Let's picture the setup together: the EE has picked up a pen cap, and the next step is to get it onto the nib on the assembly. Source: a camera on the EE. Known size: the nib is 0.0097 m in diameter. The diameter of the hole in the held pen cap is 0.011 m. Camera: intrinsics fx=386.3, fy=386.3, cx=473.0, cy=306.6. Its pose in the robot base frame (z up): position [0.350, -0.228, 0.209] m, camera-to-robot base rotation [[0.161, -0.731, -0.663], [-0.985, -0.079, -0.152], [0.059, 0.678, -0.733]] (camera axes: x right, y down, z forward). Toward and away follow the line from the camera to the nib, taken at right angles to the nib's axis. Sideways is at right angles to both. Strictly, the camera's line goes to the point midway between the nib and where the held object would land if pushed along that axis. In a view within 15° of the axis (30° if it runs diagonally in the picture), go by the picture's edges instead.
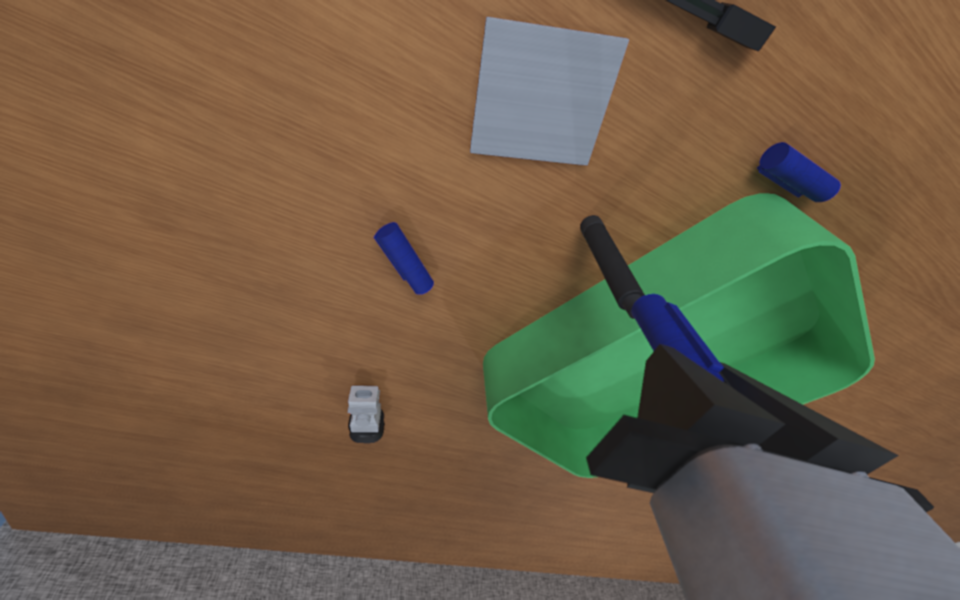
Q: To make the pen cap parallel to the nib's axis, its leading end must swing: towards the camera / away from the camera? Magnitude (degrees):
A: 8° towards
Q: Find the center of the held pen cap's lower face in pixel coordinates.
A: [648, 307]
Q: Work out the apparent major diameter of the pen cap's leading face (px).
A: 36
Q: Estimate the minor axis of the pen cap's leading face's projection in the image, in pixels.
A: 25
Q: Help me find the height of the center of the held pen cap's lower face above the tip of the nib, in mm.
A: 1.2
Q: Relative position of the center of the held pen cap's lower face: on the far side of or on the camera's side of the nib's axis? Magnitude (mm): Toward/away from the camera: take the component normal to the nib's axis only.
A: 8.2 mm to the camera's side
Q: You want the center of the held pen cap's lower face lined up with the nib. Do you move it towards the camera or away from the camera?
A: Away
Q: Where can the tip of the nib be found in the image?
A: [642, 320]
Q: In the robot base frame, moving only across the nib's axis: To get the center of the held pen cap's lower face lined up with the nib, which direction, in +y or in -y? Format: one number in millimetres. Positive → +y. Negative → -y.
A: -2.1
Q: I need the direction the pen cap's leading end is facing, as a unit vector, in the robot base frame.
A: [-0.12, -0.08, -0.99]
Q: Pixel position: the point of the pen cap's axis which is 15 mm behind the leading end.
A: [662, 328]
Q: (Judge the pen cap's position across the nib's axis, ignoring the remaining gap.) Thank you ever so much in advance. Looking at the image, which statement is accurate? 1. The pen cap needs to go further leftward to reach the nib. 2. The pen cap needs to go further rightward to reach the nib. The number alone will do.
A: 1
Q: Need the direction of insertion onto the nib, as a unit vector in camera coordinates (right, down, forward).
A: [-0.06, -0.68, 0.73]
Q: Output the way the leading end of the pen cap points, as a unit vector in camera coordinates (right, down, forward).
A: [0.00, -0.57, 0.82]
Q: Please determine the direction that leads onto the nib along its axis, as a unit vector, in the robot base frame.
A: [0.00, 0.00, -1.00]
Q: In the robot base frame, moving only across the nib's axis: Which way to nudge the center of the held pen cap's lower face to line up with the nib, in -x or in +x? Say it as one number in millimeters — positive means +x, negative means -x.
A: -9.4
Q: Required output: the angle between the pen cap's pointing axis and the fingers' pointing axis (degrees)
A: 0
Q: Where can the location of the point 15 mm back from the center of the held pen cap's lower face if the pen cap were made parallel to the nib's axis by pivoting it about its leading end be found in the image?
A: [662, 331]
